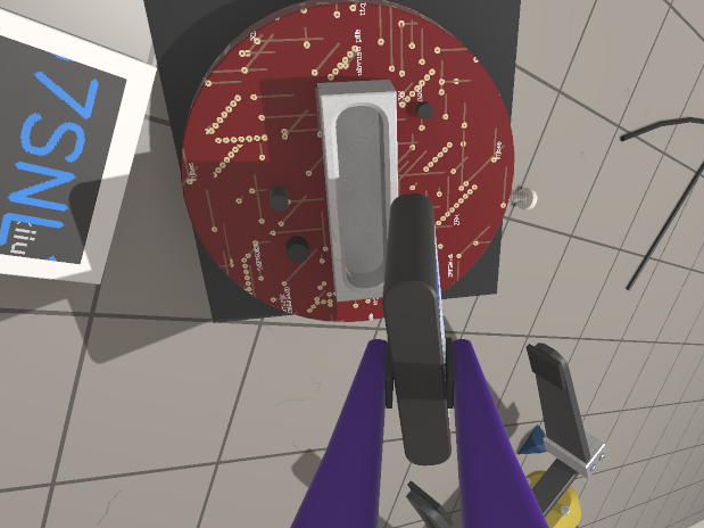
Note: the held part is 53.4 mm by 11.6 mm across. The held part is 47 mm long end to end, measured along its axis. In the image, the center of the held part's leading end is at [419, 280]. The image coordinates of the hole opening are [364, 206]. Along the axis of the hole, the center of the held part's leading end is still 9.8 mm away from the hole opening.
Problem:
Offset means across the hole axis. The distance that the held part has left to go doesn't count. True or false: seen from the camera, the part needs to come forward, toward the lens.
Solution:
True
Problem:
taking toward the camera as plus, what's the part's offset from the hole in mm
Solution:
-22.6 mm
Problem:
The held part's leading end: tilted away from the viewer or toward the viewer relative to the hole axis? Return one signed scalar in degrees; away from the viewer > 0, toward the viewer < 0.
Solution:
+4
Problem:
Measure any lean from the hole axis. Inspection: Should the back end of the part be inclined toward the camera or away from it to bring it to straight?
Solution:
The back end should be inclined 4° away from the camera.
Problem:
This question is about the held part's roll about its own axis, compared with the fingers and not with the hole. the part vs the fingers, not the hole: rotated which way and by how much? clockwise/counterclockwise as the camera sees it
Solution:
counterclockwise, 5°
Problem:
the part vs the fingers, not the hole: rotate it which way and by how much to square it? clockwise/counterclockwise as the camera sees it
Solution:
clockwise, 5°
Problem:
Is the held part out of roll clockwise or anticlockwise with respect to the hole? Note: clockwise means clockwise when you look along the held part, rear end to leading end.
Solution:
Anticlockwise
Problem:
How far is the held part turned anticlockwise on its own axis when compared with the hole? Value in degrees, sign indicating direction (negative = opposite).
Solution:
+5
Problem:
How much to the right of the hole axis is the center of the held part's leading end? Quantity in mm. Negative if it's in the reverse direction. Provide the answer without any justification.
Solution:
+8.0
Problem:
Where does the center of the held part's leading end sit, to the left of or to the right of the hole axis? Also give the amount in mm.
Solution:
Right, 8.0 mm
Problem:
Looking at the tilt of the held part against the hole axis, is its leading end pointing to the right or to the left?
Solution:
Right
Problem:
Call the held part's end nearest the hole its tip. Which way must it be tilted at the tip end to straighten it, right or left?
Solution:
left
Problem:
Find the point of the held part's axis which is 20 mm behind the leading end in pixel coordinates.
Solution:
[419, 319]
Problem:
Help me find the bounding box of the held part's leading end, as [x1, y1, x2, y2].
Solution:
[392, 194, 443, 354]
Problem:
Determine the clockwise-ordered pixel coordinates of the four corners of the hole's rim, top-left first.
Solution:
[334, 109], [383, 106], [388, 287], [347, 291]
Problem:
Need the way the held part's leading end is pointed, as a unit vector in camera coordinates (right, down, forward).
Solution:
[0.00, -0.57, 0.82]
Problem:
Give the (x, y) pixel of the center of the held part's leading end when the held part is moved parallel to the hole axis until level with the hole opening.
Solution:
[413, 264]
